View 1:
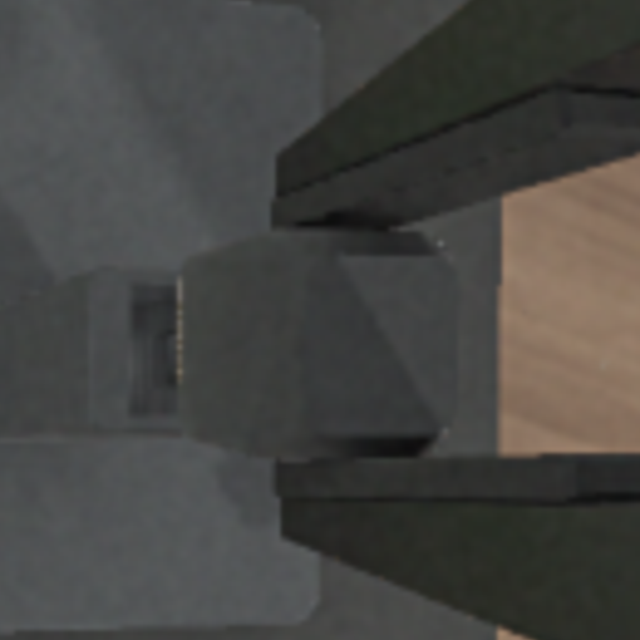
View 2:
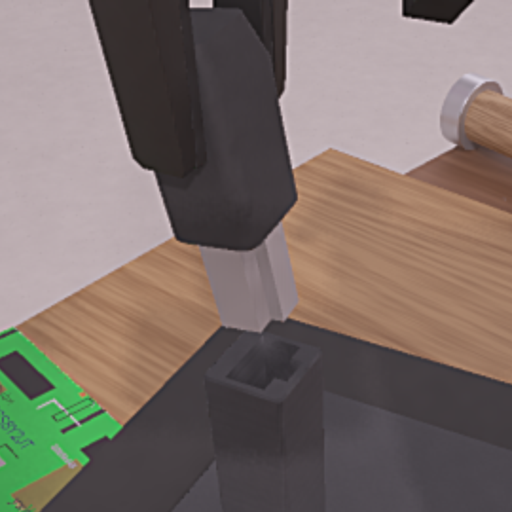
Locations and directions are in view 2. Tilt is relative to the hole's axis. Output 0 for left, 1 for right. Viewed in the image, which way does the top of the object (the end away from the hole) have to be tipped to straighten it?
1

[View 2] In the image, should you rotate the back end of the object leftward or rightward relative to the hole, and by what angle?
Rightward, 8.3°

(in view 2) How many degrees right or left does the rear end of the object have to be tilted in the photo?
8.3° right.

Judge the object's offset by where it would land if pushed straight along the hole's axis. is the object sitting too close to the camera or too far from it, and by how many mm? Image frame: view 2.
too close to the camera, 0.7 mm

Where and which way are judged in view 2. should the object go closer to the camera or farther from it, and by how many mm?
farther from the camera, 0.7 mm

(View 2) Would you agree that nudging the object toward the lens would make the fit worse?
Yes
